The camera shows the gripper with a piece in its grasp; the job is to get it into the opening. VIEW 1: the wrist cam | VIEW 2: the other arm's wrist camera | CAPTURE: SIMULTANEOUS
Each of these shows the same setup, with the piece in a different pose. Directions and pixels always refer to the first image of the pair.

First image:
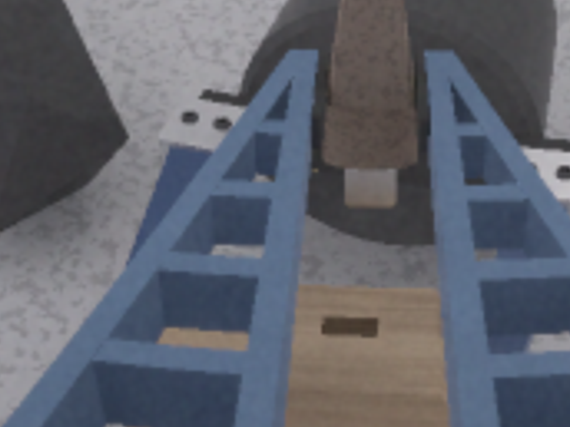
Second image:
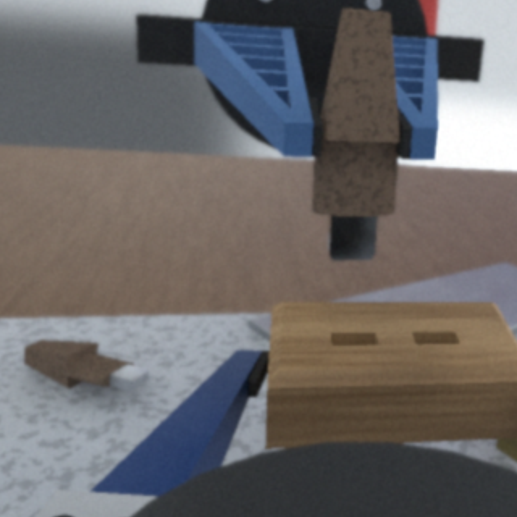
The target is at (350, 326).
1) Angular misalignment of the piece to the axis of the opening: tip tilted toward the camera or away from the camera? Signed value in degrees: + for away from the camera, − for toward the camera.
2
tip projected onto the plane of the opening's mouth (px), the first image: (368, 296)

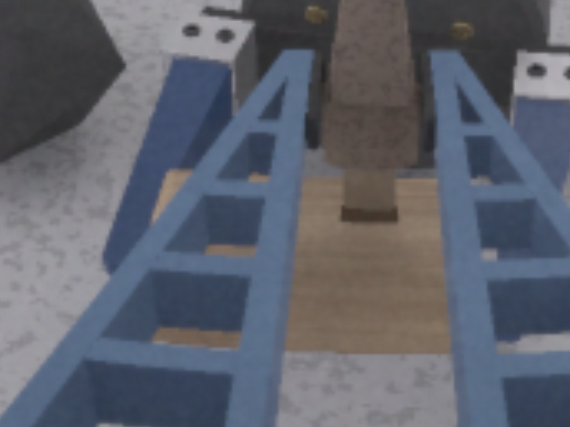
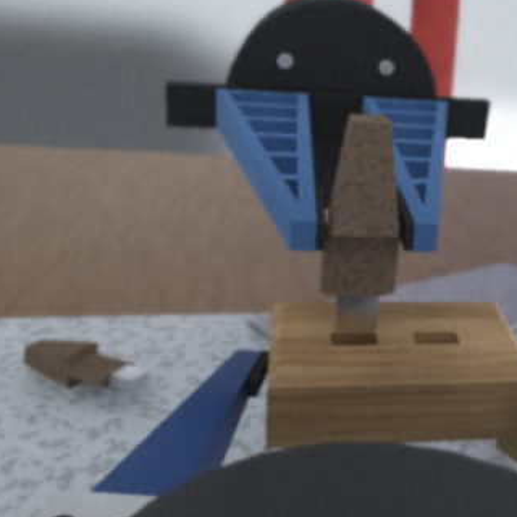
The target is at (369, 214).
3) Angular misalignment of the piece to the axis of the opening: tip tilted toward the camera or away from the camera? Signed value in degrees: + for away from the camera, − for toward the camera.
0
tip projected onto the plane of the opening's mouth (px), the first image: (369, 214)

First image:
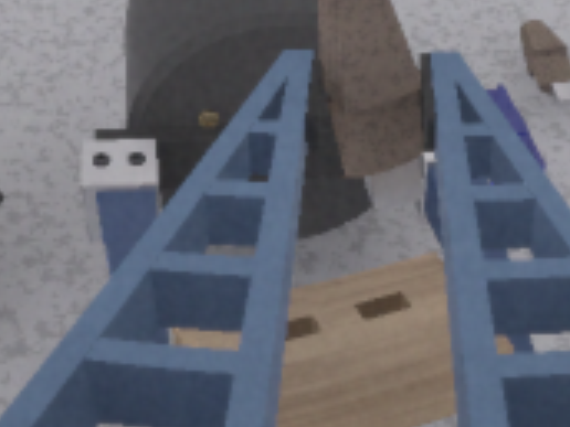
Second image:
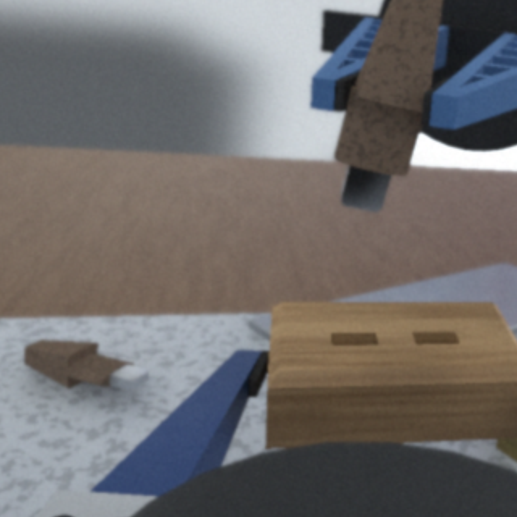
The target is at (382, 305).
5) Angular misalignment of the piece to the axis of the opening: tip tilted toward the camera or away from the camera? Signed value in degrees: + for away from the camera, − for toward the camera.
1
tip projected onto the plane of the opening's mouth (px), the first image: (394, 319)

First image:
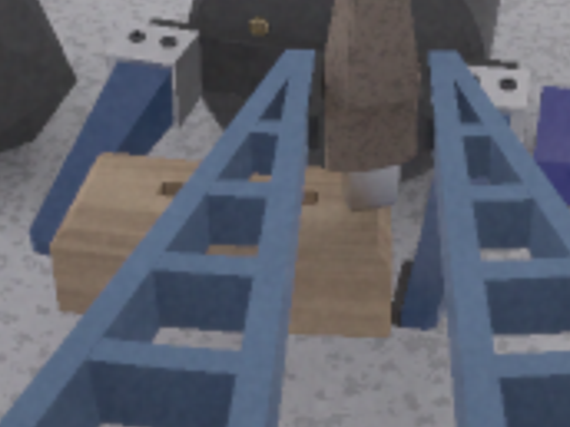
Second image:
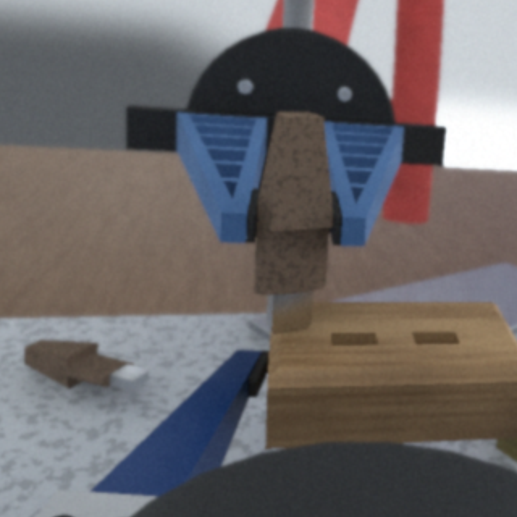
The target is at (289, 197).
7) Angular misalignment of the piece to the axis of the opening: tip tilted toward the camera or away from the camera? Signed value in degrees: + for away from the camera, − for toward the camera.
5
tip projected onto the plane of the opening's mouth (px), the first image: (369, 208)

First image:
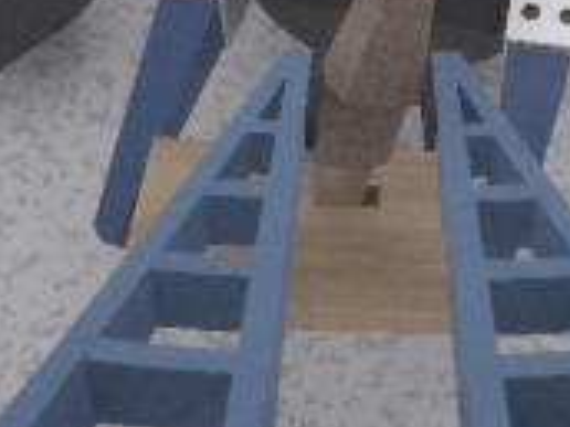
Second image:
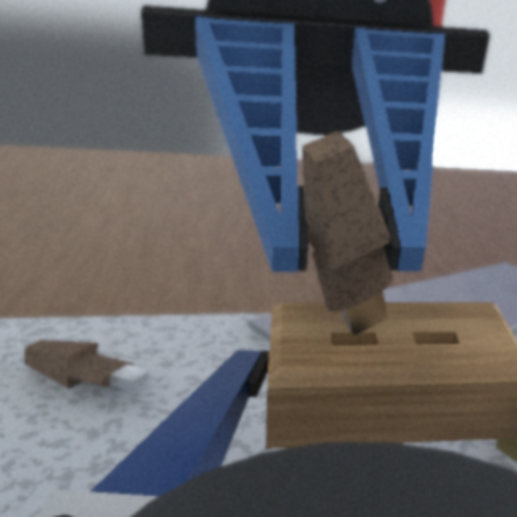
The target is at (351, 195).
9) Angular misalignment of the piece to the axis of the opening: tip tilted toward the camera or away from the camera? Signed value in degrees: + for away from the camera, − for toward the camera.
-15
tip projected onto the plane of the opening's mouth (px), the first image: (333, 208)
